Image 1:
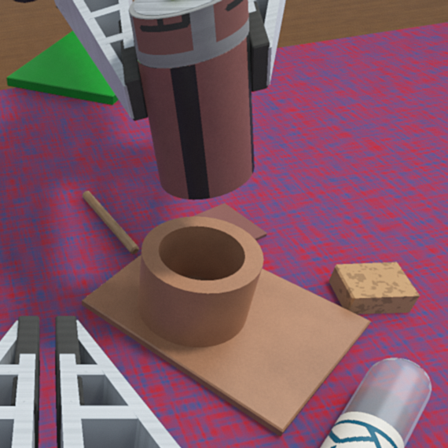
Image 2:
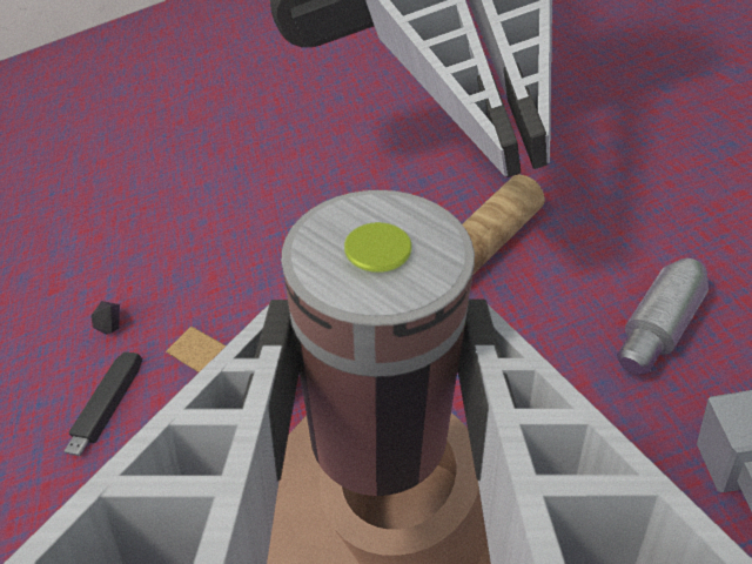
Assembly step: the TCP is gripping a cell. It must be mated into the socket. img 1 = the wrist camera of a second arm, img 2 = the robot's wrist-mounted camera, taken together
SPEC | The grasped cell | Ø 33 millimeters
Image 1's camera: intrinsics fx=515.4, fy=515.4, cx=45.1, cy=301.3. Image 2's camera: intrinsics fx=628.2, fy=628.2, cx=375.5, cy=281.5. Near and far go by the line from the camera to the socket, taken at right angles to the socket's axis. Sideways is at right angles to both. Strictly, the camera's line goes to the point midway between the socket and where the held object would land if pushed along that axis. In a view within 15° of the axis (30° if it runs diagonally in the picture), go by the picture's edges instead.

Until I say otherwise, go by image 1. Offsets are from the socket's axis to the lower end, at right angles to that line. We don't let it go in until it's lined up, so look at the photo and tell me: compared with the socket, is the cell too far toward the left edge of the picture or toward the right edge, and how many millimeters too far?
Toward the left edge, 3.4 mm

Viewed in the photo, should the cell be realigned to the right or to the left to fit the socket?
Right

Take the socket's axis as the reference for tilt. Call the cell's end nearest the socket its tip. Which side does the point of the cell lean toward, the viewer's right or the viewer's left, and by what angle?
The viewer's right, 13°

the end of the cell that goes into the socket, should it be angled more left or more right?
left

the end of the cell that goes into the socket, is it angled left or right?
right

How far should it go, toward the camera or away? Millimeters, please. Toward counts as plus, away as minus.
+5.3 mm
